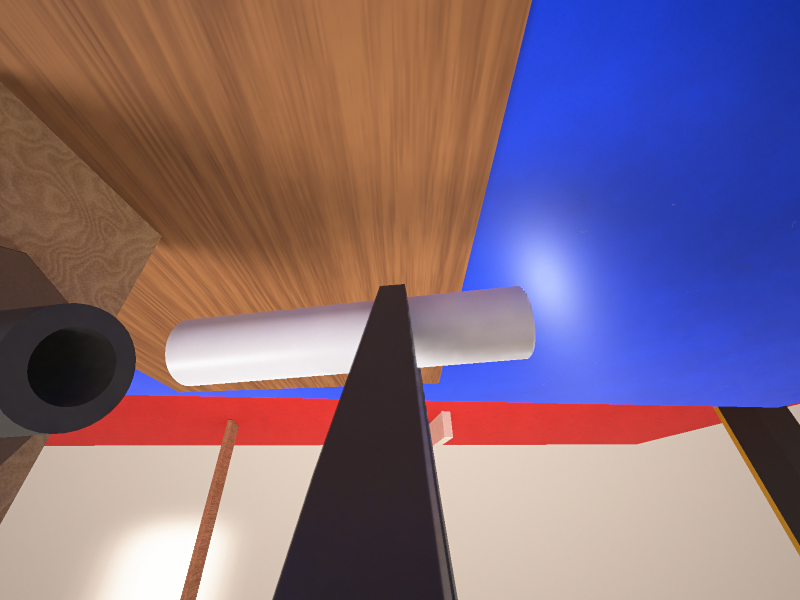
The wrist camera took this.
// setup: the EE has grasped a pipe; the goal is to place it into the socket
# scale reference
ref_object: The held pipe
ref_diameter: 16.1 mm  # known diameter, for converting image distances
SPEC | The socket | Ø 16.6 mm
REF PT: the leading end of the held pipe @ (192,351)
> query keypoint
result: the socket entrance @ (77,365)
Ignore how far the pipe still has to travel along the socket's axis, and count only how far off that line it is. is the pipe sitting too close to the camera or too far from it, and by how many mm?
too far from the camera, 12 mm
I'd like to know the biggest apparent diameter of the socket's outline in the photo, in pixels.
92 px
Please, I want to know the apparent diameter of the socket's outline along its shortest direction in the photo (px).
77 px
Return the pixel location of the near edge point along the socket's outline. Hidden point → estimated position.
(27,370)
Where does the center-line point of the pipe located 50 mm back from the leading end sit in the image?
(395,333)
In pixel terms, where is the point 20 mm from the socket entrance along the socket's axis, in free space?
(164,357)
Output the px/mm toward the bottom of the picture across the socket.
4.8
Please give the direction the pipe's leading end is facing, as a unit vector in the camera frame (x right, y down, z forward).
[-0.99, 0.10, 0.09]
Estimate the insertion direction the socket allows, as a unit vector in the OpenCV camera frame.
[-0.99, 0.10, 0.09]
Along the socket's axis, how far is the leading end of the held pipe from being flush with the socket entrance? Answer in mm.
16 mm
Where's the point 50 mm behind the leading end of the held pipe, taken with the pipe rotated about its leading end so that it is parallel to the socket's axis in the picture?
(395,333)
